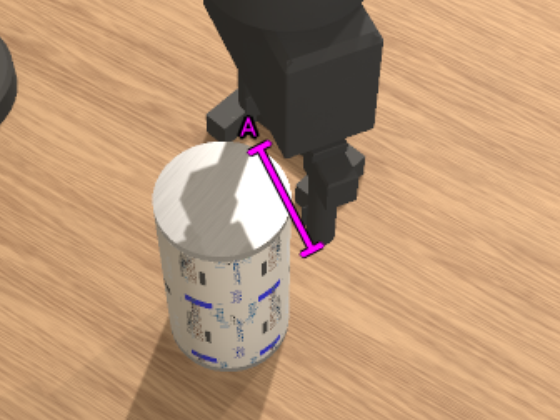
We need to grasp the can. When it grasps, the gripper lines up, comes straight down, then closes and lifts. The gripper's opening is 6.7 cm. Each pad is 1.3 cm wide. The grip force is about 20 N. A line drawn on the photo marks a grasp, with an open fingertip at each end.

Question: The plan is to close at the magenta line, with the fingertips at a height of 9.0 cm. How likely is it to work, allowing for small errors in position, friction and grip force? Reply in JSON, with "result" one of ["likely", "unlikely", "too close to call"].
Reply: {"result": "unlikely"}
